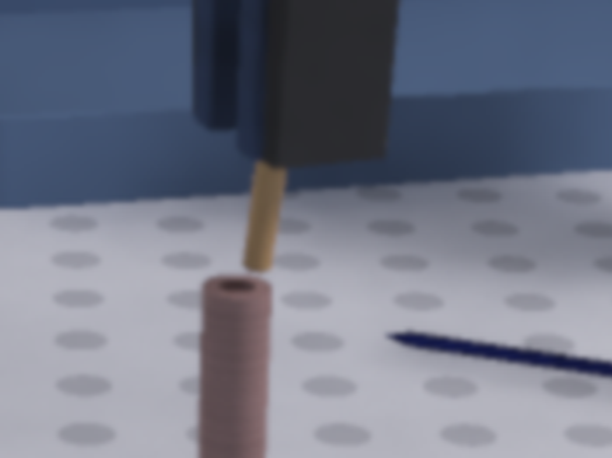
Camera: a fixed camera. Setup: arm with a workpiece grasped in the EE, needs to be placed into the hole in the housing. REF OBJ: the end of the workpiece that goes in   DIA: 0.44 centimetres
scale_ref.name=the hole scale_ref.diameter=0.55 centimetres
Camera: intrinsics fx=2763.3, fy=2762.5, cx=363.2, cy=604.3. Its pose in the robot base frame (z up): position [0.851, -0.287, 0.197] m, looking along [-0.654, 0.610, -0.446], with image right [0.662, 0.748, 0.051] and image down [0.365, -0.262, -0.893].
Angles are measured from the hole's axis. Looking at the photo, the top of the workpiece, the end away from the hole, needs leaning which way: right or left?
left
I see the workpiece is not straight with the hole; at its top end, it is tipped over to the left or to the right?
It is tipped to the right.
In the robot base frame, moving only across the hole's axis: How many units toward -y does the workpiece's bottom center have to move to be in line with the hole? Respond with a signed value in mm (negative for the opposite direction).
+3
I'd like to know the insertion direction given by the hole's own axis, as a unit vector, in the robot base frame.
[0.00, 0.00, -1.00]
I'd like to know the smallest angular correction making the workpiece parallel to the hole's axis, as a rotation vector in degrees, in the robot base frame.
[7, -2, 0]
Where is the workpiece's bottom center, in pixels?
[256, 270]
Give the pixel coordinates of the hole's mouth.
[237, 286]
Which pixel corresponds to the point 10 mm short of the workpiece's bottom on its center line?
[266, 202]
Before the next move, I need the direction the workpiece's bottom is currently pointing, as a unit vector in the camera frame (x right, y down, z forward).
[-0.15, 0.91, 0.39]
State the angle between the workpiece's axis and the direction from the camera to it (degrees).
73
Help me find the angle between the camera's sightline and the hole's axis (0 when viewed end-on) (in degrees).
70
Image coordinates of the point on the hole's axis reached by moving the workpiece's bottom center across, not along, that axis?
[237, 272]
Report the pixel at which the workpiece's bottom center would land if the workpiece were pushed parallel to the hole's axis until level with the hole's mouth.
[255, 284]
